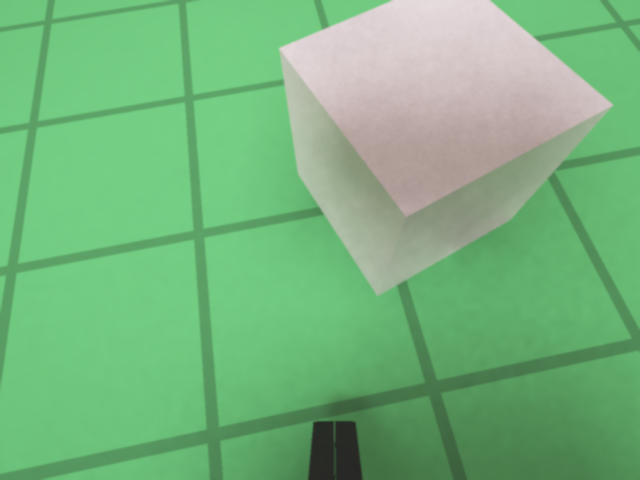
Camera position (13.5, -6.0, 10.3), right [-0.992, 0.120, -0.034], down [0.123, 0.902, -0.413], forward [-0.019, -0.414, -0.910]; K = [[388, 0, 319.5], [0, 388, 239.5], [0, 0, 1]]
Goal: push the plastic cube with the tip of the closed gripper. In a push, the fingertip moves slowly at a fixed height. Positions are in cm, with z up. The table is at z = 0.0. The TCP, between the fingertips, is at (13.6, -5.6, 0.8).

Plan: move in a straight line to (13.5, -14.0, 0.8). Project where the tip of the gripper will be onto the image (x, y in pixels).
(300, 133)

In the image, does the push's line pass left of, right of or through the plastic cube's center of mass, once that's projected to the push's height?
Left of it

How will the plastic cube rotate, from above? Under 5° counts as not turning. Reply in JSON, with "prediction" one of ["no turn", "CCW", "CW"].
{"prediction": "CW"}
